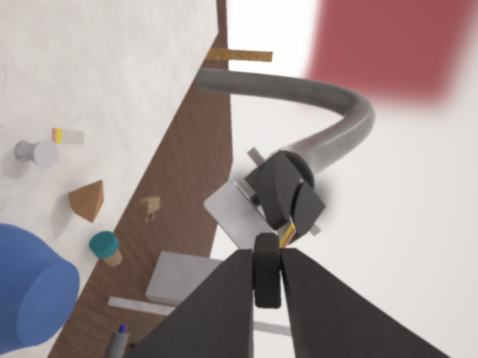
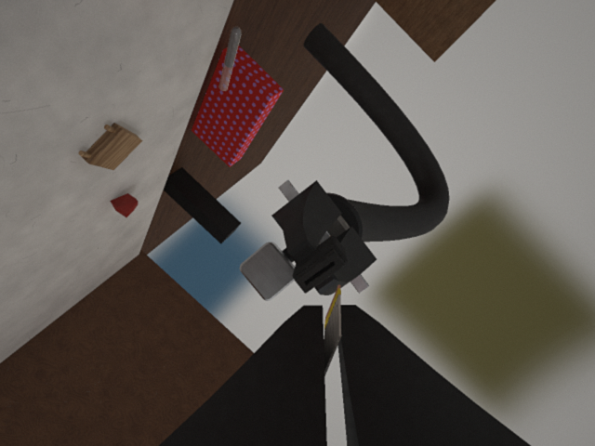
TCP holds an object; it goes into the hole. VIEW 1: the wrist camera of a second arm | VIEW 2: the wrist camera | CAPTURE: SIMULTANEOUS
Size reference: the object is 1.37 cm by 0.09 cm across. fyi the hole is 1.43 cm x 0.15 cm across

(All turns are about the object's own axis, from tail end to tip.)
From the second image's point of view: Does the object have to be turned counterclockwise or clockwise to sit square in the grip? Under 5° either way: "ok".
counterclockwise
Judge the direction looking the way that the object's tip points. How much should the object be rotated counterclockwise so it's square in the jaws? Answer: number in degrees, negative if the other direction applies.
22
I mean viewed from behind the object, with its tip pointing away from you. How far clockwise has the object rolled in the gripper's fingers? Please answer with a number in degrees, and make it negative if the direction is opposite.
22
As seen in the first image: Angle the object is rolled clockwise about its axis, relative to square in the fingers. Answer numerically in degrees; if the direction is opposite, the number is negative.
-22
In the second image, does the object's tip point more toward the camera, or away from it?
away
